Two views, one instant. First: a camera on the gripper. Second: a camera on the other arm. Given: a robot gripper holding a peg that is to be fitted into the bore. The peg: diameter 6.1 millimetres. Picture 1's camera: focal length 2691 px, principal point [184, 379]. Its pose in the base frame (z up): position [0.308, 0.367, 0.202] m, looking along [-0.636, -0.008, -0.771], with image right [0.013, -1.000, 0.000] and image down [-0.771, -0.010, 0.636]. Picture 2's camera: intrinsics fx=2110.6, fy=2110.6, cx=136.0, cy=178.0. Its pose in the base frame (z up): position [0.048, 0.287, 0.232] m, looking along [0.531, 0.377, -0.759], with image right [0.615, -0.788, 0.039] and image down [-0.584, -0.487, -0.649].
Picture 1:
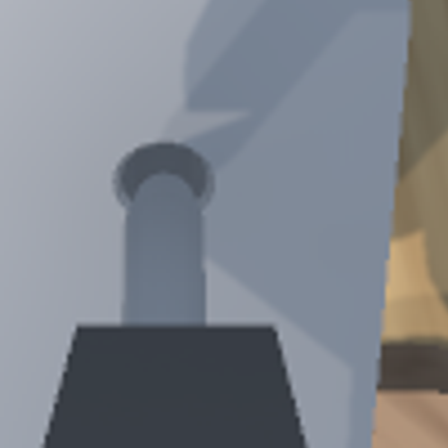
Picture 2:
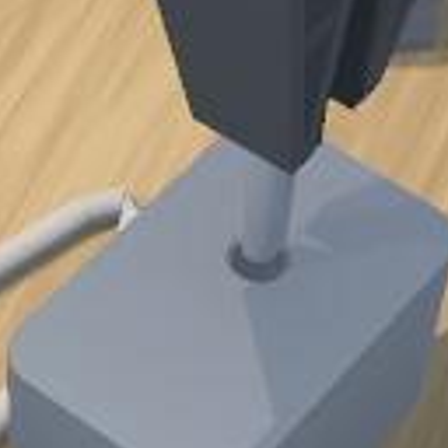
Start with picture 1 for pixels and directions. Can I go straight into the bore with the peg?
Yes. It's lined up and straight, so slide it straight in.
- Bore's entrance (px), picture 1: [164, 183]
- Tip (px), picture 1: [164, 195]
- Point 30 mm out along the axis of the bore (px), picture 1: [161, 437]
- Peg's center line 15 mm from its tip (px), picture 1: [163, 316]
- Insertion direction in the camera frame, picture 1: [0.00, -0.64, 0.77]
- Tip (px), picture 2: [259, 249]
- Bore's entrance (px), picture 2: [258, 257]
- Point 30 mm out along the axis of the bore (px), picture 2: [280, 88]
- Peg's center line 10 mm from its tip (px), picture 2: [266, 195]
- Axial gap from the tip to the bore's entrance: 2 mm
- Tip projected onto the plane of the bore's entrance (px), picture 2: [258, 257]
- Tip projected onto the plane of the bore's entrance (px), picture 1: [164, 183]

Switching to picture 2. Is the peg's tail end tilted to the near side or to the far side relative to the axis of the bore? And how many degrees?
0°
